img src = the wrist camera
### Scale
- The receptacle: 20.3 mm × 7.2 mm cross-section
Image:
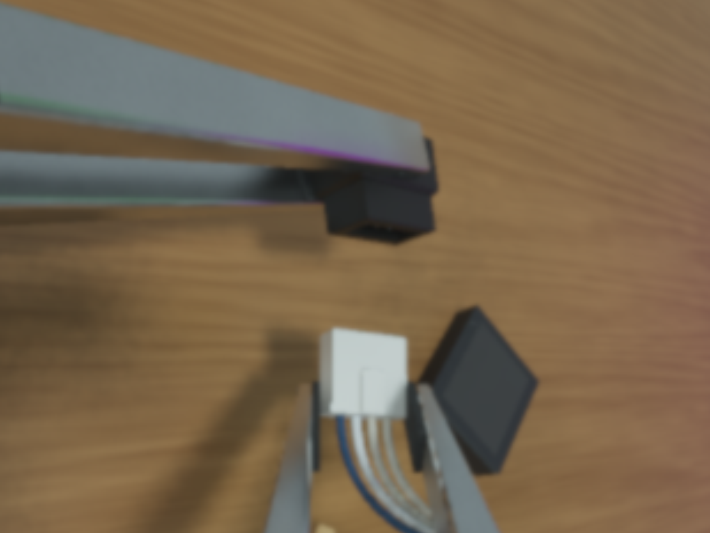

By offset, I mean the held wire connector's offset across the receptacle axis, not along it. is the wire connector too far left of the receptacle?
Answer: yes
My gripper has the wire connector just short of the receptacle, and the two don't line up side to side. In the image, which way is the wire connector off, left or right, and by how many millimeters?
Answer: Left, 8 mm
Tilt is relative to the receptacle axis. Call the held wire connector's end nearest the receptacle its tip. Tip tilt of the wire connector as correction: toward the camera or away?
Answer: As correction, the tip should be tilted 8.1° toward the camera.
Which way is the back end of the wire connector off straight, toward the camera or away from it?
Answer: Toward the camera, by 8.1°.
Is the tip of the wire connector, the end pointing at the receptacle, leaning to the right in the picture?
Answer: Yes
